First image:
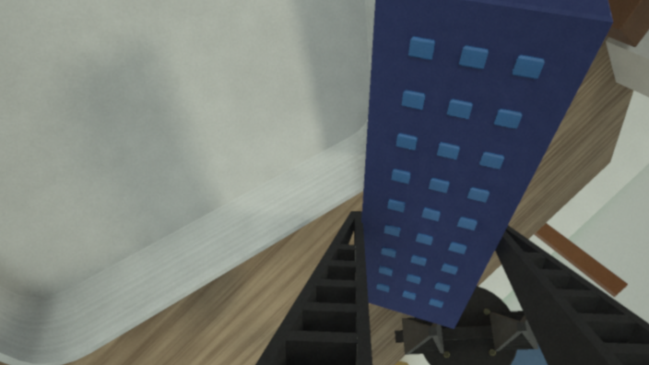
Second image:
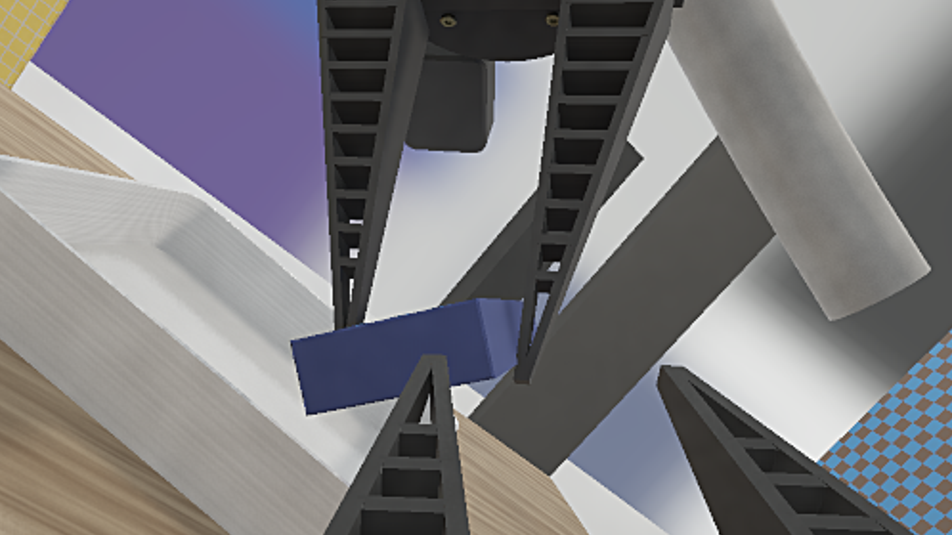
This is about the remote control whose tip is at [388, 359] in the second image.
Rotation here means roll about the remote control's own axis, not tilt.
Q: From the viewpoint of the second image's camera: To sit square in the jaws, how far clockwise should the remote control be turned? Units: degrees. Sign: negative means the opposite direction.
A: 17

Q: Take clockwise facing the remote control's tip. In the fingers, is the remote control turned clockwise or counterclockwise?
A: Counterclockwise
